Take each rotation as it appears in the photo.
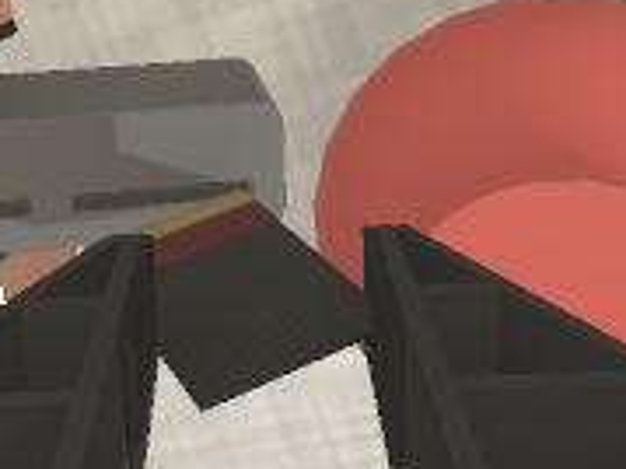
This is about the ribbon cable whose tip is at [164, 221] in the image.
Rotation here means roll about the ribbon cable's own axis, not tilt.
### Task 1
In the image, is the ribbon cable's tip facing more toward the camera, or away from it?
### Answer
Away

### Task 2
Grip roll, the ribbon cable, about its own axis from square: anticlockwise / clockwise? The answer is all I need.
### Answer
Anticlockwise
